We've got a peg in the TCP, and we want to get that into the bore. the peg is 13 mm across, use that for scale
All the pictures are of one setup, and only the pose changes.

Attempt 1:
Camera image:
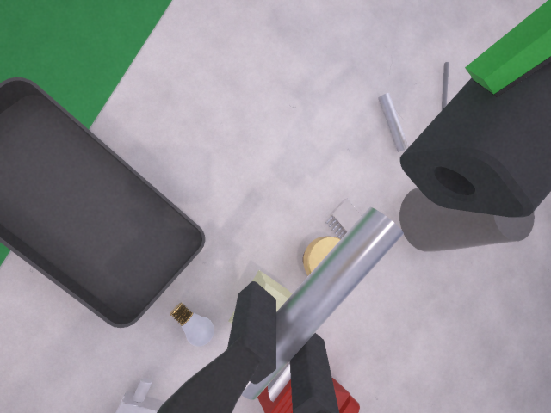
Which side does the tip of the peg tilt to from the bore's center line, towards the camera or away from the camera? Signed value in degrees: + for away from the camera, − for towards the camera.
-6
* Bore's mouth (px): (450, 184)
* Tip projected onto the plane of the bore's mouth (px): (432, 168)
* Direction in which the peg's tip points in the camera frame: [0.66, -0.75, -0.04]

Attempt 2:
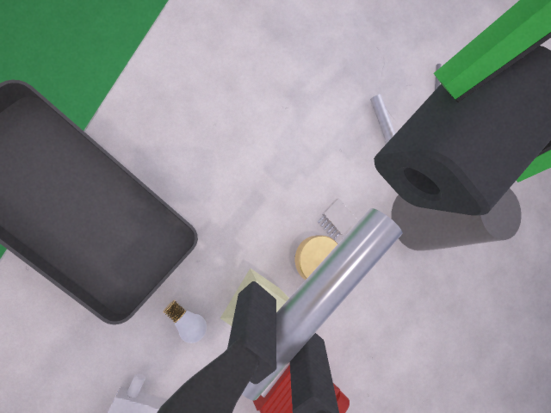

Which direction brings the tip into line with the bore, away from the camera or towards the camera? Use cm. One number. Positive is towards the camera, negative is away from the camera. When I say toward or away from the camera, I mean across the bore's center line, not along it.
0.00

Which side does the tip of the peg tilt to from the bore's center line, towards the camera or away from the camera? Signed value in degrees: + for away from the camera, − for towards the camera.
0
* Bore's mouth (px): (418, 184)
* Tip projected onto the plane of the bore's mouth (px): (418, 184)
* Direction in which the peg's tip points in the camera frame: [0.68, -0.73, 0.07]

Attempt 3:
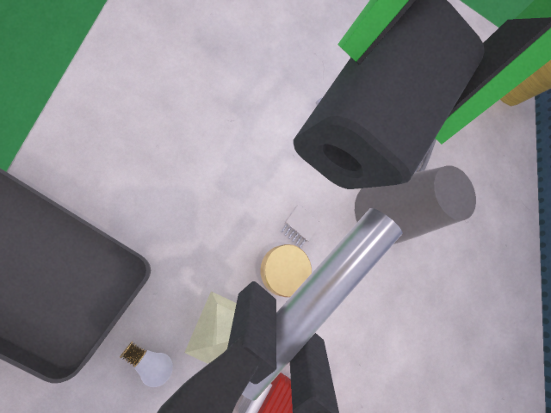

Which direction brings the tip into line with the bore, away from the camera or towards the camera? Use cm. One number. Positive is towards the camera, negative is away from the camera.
1.48

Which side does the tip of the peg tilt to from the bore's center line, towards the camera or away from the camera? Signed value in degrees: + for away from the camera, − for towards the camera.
-3
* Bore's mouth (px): (338, 161)
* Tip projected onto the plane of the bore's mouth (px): (391, 211)
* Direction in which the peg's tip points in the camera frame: [0.68, -0.73, 0.07]

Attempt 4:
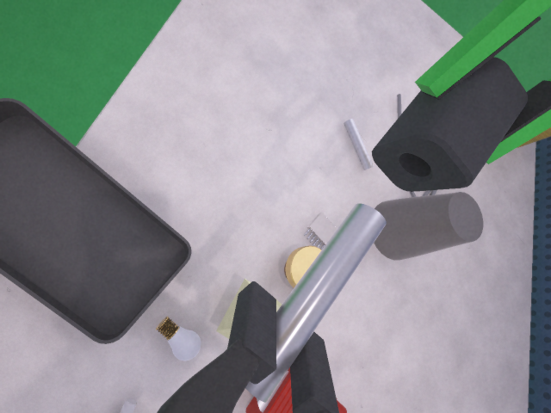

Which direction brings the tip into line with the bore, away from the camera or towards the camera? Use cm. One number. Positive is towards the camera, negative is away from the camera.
-0.52

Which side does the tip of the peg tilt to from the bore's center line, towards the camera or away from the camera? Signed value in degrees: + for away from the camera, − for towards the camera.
4
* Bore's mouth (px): (412, 167)
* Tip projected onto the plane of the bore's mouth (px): (412, 158)
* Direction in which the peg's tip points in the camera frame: [0.61, -0.74, 0.28]

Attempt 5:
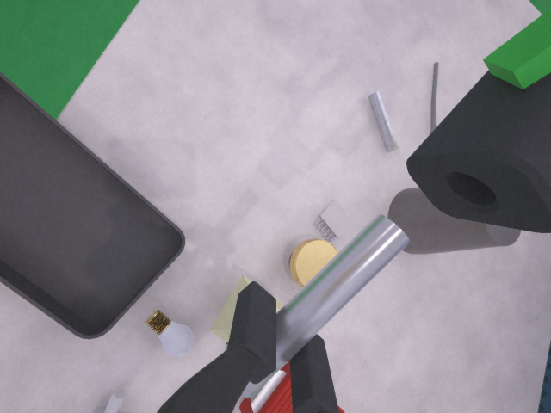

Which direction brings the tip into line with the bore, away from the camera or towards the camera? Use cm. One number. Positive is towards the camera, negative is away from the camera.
1.14

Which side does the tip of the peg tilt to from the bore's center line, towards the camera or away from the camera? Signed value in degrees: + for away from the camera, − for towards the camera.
-5
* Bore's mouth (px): (466, 192)
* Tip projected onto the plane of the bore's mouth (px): (427, 189)
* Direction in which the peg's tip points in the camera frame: [0.71, -0.70, -0.01]
